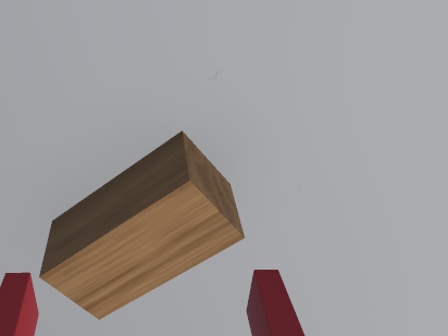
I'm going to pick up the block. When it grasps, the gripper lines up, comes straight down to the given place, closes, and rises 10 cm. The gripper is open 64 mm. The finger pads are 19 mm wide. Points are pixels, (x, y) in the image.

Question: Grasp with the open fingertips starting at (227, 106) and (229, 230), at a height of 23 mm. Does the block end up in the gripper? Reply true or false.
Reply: false
